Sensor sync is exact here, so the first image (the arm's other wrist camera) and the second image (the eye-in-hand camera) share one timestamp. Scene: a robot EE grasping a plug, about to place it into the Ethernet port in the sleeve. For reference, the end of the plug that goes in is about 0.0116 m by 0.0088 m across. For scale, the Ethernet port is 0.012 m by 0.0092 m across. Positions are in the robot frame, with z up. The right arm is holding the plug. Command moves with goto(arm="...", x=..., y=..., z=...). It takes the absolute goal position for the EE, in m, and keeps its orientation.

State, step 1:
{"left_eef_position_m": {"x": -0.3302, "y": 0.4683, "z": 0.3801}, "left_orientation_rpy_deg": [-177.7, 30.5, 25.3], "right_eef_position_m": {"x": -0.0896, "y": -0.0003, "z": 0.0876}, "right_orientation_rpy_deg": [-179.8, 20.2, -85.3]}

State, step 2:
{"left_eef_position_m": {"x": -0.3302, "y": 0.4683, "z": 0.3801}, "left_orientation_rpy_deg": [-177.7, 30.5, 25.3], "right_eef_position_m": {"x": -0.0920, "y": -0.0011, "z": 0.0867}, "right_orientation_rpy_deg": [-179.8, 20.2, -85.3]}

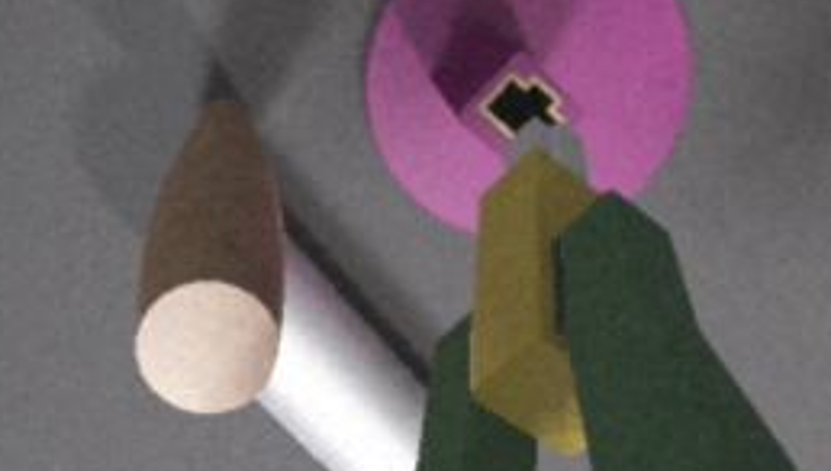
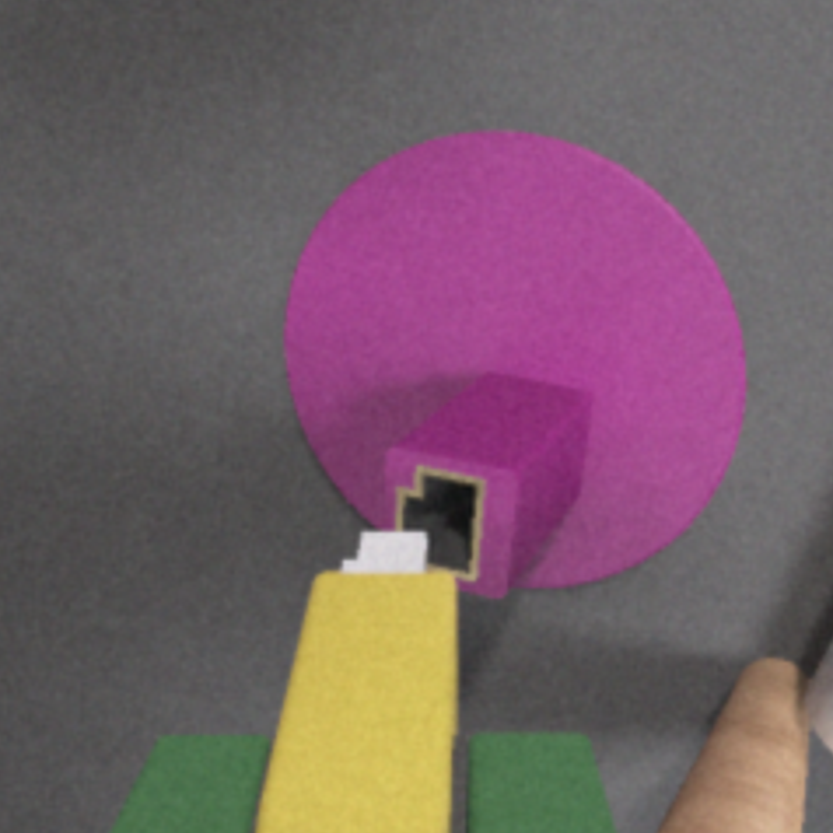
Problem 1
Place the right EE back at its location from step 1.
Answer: goto(arm="right", x=-0.0896, y=-0.0003, z=0.0876)

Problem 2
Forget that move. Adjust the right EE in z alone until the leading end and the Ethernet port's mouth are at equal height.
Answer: goto(arm="right", x=-0.0920, y=-0.0011, z=0.0695)

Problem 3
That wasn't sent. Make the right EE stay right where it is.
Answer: goto(arm="right", x=-0.0920, y=-0.0011, z=0.0867)
